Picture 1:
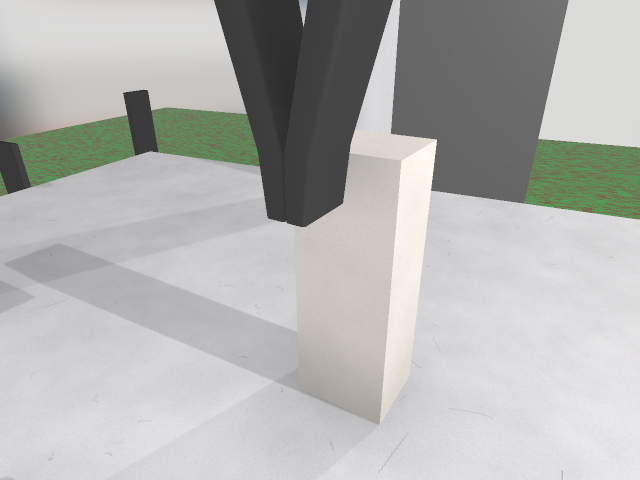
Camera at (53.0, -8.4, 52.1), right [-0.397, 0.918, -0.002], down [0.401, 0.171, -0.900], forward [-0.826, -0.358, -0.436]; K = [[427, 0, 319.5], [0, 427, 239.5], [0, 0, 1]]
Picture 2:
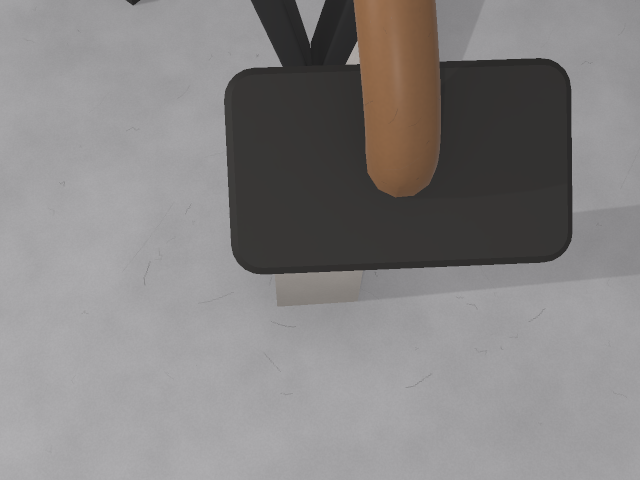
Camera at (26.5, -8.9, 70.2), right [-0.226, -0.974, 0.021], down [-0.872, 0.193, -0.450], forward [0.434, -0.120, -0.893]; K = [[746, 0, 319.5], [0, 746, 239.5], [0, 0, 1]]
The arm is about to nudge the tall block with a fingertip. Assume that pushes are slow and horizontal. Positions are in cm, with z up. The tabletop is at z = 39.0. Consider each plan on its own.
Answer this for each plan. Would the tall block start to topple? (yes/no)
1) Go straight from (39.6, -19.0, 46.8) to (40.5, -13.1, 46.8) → yes
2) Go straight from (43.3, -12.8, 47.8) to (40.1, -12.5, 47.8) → yes
